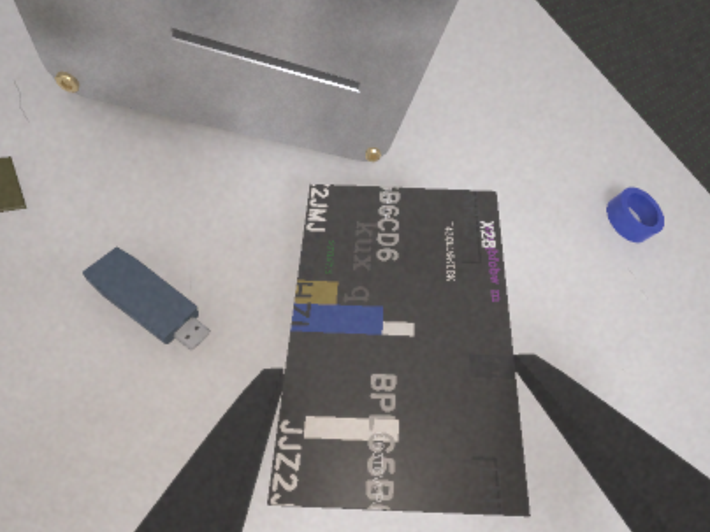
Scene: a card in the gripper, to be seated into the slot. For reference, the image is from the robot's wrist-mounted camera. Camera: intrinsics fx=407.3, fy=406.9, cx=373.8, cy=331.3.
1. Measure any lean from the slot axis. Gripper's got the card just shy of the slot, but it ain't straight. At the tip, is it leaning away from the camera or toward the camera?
Away
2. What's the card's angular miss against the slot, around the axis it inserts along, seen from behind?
17 degrees counterclockwise
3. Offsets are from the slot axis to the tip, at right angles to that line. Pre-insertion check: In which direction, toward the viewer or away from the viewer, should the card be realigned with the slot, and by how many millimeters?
Toward the viewer, 4.2 mm
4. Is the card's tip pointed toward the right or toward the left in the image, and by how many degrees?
Toward the right, 3°
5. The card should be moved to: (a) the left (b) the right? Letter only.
a
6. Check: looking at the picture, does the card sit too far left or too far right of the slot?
Too far right
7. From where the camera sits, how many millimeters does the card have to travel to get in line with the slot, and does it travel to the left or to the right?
39.9 mm, to the left
